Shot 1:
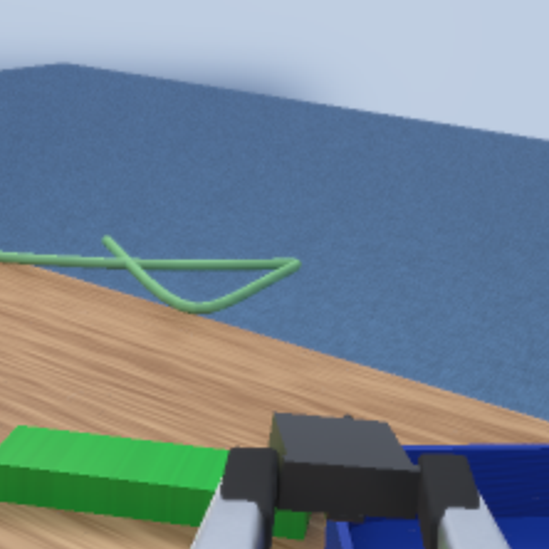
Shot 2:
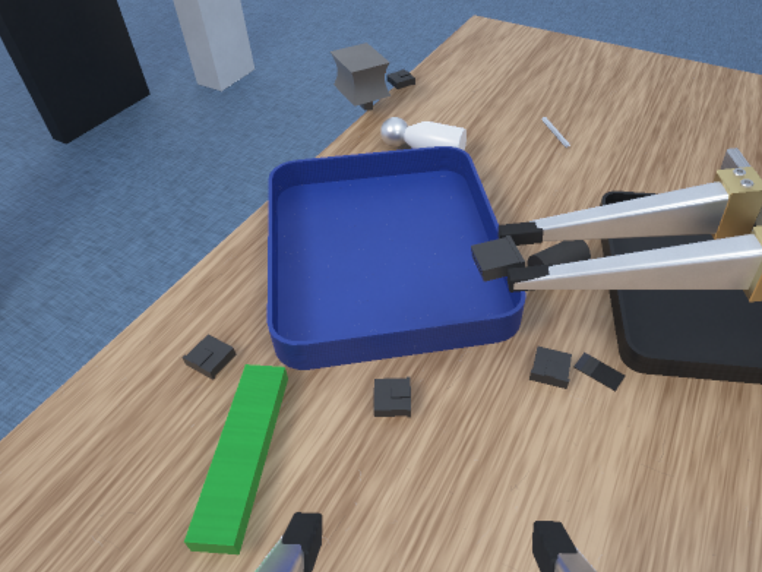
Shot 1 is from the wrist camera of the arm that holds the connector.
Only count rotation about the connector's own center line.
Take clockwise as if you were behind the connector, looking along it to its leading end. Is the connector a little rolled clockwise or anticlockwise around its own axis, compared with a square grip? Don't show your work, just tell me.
Clockwise
